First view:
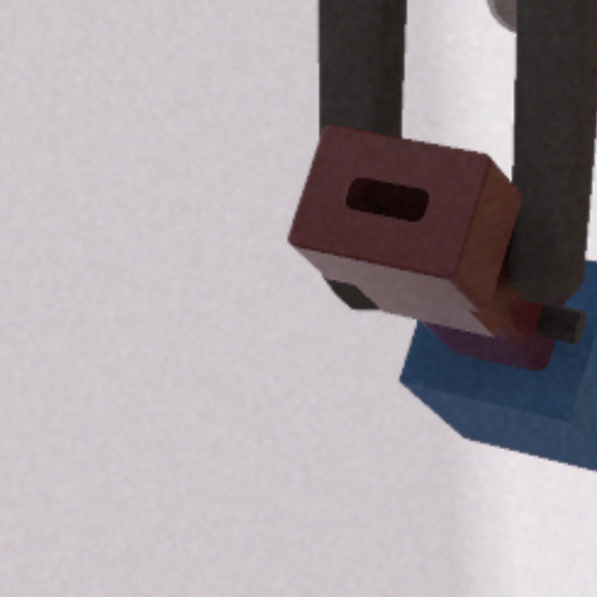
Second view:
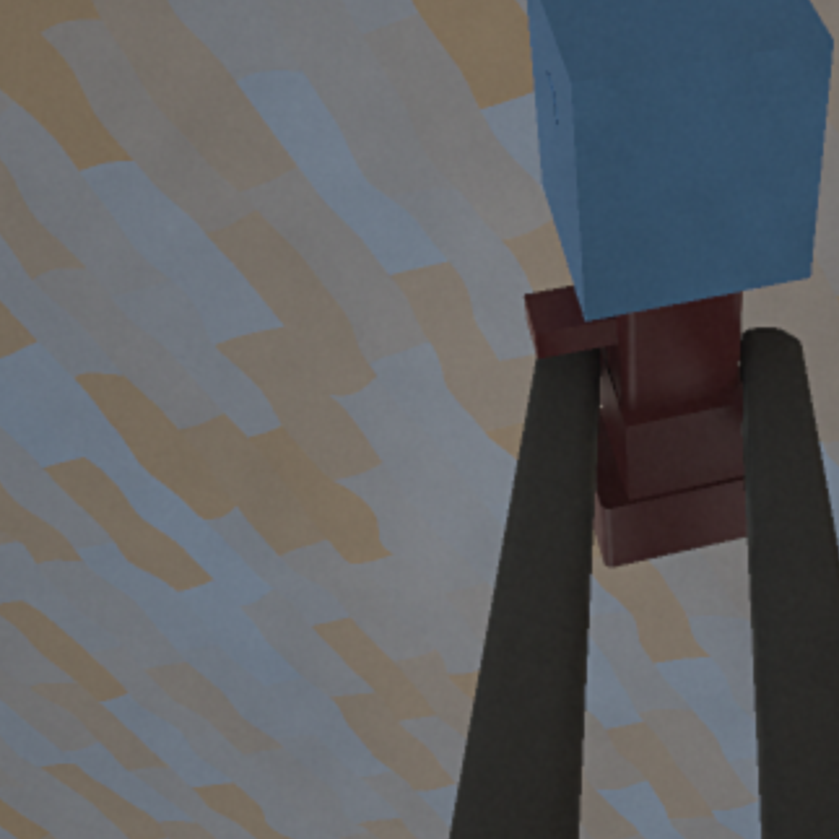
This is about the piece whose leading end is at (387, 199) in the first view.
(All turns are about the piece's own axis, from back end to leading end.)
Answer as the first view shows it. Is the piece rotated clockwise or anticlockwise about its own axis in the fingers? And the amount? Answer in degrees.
clockwise, 15°

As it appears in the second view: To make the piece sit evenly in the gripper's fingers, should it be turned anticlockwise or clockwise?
clockwise

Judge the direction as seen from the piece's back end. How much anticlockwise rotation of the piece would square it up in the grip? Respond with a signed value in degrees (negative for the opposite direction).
-15

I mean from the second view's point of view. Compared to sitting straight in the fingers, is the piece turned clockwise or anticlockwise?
anticlockwise
